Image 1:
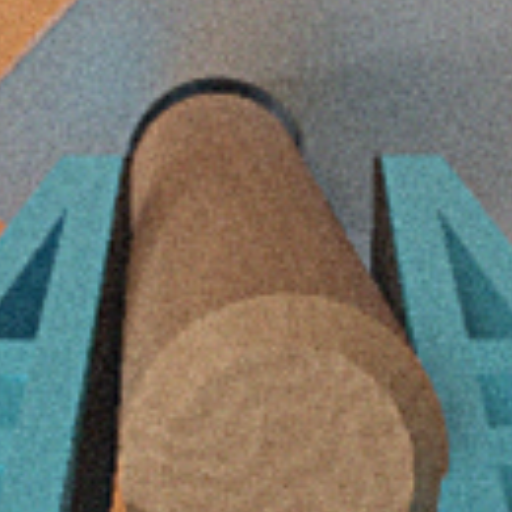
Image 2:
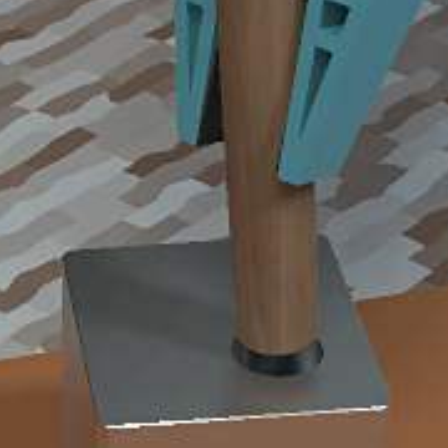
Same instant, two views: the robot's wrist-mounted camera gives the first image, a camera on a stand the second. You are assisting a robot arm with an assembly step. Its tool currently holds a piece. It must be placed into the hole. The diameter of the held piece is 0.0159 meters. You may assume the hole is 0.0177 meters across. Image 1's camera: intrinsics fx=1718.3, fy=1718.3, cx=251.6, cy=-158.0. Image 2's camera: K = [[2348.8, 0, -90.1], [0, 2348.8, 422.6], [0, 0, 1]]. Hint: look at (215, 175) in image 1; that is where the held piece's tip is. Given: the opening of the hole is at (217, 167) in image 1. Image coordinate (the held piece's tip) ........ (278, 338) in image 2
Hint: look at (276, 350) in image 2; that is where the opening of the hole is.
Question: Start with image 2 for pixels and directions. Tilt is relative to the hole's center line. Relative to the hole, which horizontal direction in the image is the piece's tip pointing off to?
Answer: Right
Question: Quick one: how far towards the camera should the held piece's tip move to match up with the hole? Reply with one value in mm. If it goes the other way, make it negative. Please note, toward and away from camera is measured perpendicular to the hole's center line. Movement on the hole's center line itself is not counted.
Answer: 0.0
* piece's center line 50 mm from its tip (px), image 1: (247, 305)
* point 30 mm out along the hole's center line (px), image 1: (209, 254)
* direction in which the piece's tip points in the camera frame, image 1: [-0.06, 0.02, 1.00]
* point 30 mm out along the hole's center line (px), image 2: (284, 215)
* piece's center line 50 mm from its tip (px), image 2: (267, 107)
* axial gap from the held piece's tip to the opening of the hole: 2.9 mm
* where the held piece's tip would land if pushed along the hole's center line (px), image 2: (277, 350)
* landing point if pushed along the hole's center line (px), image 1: (216, 168)
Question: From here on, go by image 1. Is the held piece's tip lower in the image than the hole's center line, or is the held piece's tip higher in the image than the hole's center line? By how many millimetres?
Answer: lower, 0.1 mm
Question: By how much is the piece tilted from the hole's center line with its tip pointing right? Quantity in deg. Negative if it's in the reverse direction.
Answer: -4
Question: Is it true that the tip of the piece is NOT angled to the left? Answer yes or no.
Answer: no
